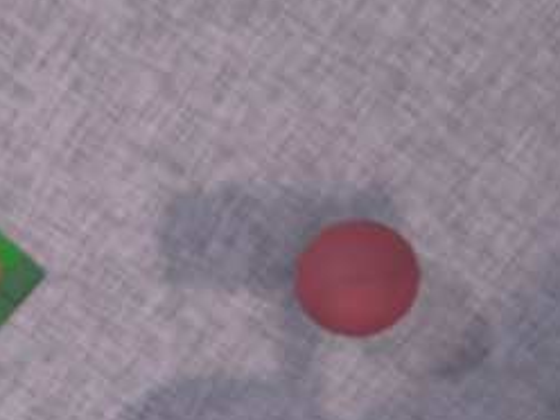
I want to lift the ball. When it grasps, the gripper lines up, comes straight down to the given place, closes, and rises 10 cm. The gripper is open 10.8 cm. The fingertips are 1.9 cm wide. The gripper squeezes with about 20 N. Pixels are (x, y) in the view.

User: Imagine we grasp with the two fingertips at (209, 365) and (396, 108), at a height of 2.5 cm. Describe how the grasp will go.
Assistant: A finger catches its edge, and pushes it aside.
